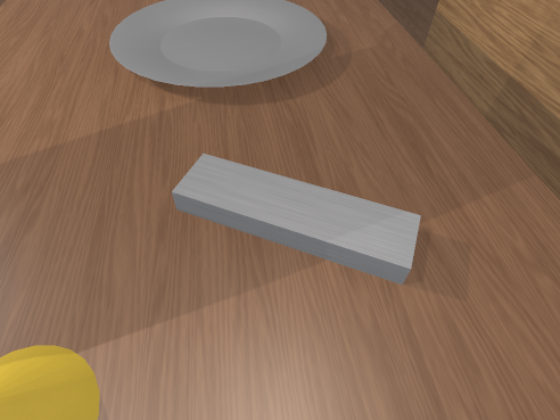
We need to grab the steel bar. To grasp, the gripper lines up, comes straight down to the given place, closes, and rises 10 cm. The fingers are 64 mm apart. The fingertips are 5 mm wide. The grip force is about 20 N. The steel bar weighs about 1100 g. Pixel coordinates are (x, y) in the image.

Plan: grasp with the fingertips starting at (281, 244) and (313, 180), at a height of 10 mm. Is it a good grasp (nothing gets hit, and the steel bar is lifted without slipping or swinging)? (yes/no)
yes
